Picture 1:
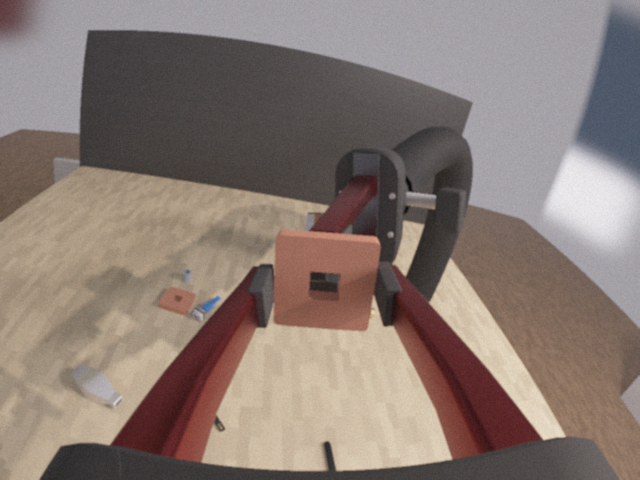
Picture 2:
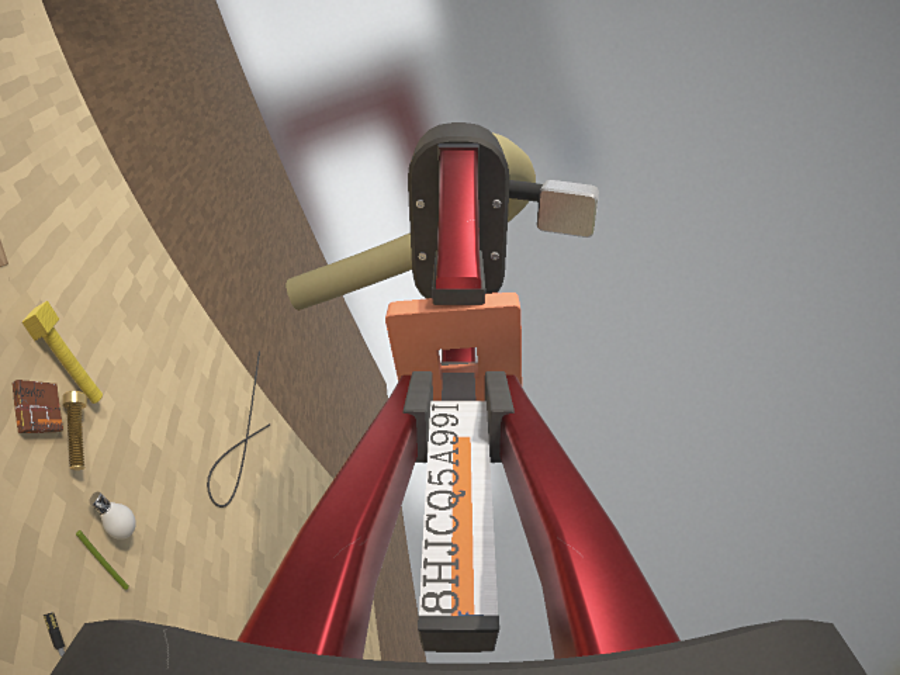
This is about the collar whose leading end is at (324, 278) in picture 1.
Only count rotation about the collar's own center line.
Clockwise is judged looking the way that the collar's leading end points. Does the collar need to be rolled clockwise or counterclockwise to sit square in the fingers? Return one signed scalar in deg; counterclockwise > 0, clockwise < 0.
5
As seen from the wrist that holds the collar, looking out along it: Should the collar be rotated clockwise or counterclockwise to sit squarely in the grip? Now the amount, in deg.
counterclockwise, 5°
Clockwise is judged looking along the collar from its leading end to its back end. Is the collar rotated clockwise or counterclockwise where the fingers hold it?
counterclockwise
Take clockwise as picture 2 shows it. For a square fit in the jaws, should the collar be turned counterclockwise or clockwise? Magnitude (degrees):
clockwise, 5°
